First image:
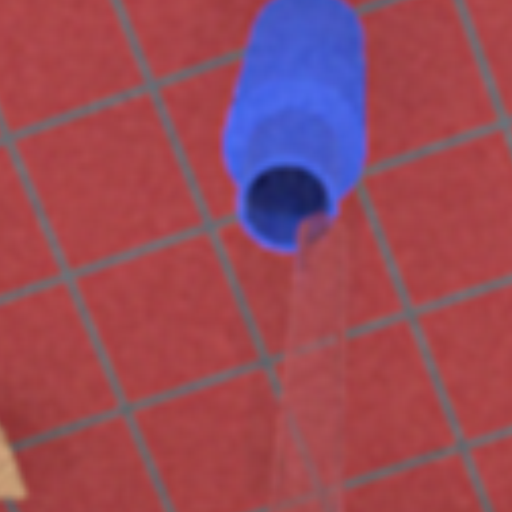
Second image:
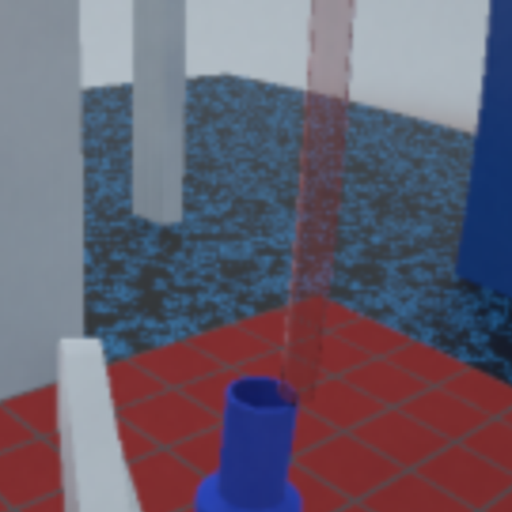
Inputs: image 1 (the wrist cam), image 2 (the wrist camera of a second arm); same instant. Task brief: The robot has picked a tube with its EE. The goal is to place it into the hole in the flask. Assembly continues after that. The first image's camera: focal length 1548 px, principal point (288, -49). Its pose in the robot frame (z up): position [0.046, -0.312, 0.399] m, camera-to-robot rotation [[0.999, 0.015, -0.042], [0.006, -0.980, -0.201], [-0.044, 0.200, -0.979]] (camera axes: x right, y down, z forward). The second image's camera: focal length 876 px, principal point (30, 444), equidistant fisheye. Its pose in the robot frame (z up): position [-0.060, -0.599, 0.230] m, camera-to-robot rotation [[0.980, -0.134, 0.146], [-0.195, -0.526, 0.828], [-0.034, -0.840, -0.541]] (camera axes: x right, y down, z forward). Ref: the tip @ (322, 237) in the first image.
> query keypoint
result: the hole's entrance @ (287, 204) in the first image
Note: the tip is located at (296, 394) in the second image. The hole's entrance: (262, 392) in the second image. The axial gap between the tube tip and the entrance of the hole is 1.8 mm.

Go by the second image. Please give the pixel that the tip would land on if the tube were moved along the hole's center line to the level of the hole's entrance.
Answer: (295, 400)
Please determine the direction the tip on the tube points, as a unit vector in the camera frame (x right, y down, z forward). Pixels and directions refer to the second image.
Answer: [0.03, 0.84, 0.54]
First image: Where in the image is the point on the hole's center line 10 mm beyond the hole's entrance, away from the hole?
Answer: (284, 224)
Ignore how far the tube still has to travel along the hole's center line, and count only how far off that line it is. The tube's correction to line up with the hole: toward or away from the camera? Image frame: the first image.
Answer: Toward
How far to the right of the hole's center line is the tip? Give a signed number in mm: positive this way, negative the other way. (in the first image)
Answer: 7
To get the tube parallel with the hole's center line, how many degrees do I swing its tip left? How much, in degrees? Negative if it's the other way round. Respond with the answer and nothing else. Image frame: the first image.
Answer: 0.0
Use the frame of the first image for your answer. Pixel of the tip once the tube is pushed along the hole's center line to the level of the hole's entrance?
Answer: (322, 234)
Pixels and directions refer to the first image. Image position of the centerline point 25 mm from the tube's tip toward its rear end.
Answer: (319, 292)
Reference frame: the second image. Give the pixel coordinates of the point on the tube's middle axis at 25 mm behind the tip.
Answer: (307, 306)
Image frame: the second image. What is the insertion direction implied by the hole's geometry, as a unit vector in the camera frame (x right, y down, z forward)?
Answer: [0.03, 0.84, 0.54]
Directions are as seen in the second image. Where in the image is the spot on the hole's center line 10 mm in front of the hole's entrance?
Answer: (266, 359)
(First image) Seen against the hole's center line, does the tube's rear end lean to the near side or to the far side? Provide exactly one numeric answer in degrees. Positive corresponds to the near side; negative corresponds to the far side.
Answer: 0.0
